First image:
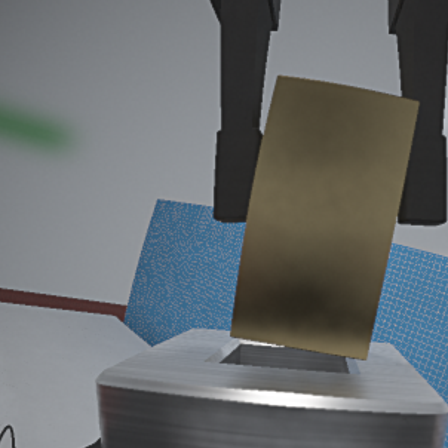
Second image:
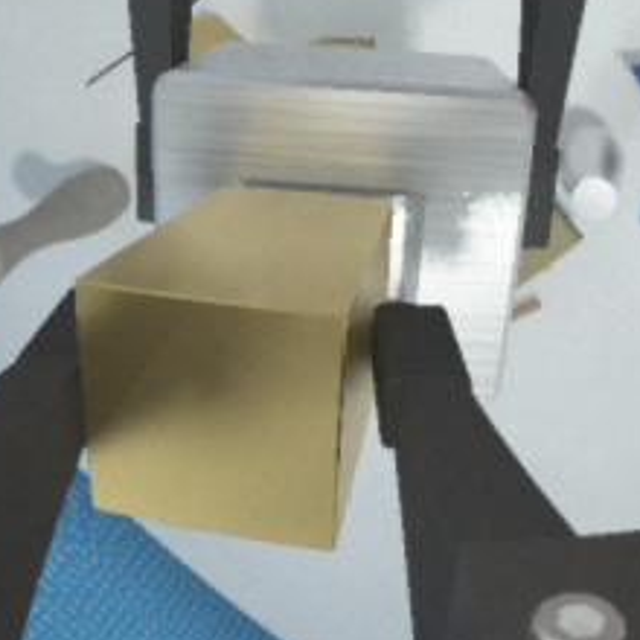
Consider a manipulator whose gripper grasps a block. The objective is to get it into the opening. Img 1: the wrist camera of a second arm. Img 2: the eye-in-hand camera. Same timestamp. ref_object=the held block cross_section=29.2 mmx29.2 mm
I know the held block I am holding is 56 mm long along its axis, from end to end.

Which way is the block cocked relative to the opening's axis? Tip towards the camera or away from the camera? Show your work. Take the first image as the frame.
If it were straight, the block would be seen about 81° from end-on
It's seen about 75° from end-on
Its back end leans 81 - 75 = 6° towards the camera, so its tip points away from the camera
Answer: Away

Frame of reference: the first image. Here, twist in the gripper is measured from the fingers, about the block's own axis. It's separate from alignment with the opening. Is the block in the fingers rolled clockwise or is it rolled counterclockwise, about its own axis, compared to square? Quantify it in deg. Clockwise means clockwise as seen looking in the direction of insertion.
1 degree clockwise

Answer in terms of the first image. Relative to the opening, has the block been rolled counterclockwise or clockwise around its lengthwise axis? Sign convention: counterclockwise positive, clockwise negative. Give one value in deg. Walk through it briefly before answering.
Across its tip, its midline runs from [243, 322] to [360, 342]
Matched to the opening, that would run from [243, 321] to [360, 342]
So it's rolled about 0°
Answer: 0

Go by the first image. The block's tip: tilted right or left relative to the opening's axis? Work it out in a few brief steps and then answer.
Tip at [301, 332]
50 mm back along its center line: [340, 128]
If it were straight, that would be at [320, 132]
The difference has a component of 19.3 px right
At about 4.17 px/mm, that's 19.3 / 4.17 = 4.6 mm
Its back end leans asin(4.6 / 50) = 5° that way, so its tip points left
Answer: Left

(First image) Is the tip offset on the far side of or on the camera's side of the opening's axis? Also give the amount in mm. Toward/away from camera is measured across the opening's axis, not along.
2.3 mm to the camera's side

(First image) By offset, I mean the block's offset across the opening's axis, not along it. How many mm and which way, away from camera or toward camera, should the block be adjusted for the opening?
2.3 mm away from the camera.
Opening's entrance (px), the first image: [287, 352]
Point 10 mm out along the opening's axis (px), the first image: [290, 312]
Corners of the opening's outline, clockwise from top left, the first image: [213, 360], [241, 337], [344, 345], [352, 371]
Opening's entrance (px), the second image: [325, 273]
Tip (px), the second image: [304, 274]
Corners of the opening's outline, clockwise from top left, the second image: [243, 188], [416, 199], [403, 352], [243, 340]
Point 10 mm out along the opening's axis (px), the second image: [321, 297]
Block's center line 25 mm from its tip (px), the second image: [271, 325]
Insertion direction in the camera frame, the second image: [0.01, -0.24, 0.97]
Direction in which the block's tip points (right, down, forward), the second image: [0.10, -0.13, 0.99]
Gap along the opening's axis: 5.7 mm
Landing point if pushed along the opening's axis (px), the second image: [308, 262]
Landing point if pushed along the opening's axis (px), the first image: [300, 355]

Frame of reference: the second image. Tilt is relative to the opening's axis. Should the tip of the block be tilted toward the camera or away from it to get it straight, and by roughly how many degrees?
Toward the camera, 5°

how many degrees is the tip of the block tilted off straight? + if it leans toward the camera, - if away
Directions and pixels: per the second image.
-5°
